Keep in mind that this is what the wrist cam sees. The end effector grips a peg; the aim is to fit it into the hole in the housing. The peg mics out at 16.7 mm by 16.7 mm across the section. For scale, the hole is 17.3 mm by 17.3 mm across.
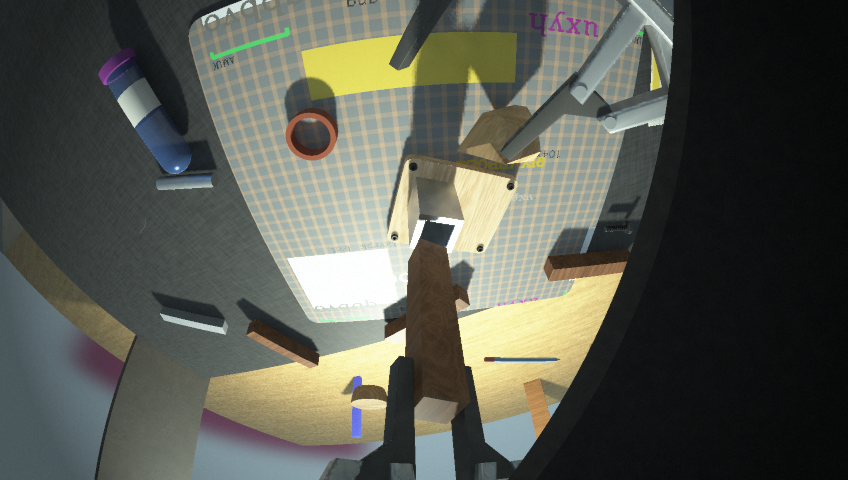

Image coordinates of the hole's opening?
(436, 234)
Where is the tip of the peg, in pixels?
(427, 254)
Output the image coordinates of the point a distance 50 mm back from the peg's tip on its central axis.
(430, 314)
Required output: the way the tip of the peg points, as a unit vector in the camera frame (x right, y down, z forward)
[-0.04, -0.49, 0.87]
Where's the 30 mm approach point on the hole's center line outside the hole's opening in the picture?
(442, 273)
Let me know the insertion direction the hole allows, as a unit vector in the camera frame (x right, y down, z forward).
[-0.09, -0.67, 0.73]
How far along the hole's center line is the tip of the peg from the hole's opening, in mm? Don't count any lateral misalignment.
9.3 mm
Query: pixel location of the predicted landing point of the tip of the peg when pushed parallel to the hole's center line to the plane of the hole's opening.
(425, 242)
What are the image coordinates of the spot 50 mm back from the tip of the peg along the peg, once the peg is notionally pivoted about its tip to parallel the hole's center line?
(436, 329)
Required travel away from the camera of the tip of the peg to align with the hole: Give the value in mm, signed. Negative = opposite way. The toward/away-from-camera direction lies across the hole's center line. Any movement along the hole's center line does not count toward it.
-5.3
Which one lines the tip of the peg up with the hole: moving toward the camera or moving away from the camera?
toward
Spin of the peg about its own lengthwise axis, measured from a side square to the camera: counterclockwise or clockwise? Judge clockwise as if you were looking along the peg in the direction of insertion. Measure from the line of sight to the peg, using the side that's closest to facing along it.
clockwise
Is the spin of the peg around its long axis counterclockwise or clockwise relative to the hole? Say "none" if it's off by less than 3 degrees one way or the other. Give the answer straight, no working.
clockwise
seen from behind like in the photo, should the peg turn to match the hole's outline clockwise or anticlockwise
anticlockwise
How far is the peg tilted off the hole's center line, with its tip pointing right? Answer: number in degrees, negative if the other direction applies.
1.6
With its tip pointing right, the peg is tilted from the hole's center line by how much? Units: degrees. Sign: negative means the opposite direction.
1.6
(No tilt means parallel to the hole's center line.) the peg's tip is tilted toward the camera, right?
no
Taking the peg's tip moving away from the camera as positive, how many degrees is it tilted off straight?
13.3°
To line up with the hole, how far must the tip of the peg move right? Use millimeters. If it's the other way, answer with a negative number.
6.7
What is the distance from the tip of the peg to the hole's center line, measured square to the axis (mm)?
8.6 mm
